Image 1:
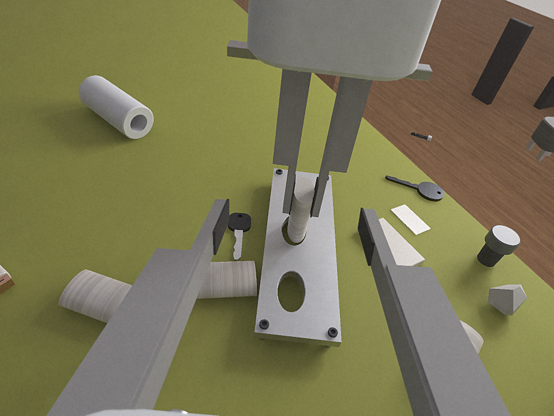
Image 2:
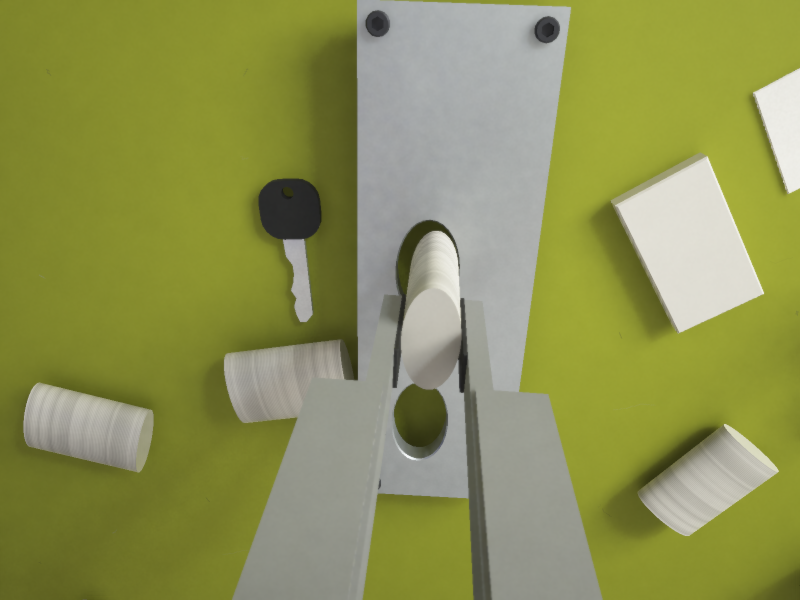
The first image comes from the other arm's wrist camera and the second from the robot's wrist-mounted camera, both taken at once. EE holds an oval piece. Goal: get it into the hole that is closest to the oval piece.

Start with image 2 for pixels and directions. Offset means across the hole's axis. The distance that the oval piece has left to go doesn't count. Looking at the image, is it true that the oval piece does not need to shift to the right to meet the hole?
Yes
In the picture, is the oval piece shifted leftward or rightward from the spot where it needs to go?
It's shifted rightward.
